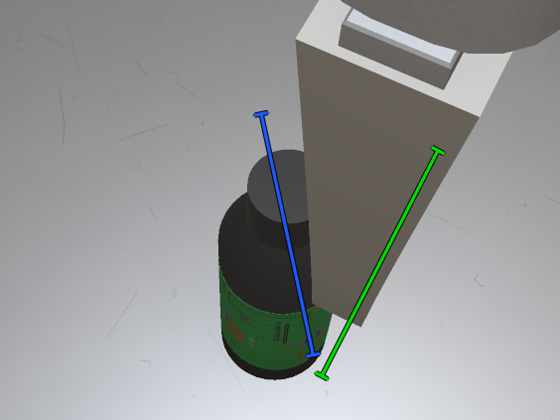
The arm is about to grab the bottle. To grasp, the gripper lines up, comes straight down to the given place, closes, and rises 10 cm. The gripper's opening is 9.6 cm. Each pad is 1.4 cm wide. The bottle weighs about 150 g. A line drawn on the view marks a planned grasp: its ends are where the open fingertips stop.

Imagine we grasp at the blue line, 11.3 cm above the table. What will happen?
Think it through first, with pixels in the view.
Open fingertips: (261, 113) and (313, 354)
Way in: clear.
The fingers overlap it by 2.4 cm from their tips.
Width at the pads: 2.9 cm
Once gripped, the pads press on it about 15° from head-on.
Weight: about 150 g
Center of mass: (279, 279), 0.1 cm horizontally from the middle of where it's gripped
The pads can hold that.
Answer: It's held firmly, and lifts cleanly.
